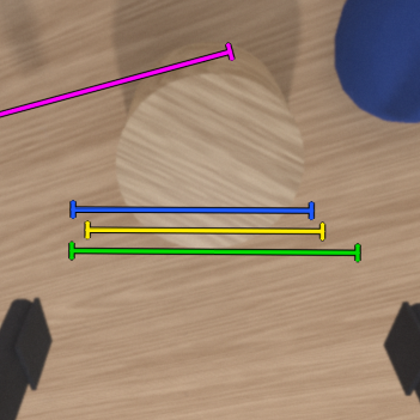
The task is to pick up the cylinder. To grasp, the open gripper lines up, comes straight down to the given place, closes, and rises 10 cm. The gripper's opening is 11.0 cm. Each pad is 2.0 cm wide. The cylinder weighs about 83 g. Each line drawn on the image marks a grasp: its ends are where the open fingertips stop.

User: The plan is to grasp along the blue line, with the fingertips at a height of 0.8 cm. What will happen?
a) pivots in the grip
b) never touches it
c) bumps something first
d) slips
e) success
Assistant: d
